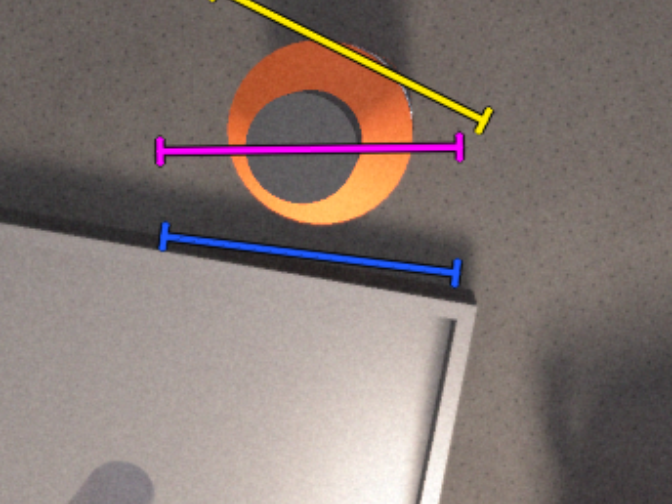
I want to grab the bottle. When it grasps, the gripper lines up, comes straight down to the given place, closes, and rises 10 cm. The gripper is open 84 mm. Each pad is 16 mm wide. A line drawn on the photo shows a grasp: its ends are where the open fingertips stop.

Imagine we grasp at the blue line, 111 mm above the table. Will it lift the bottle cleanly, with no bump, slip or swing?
No
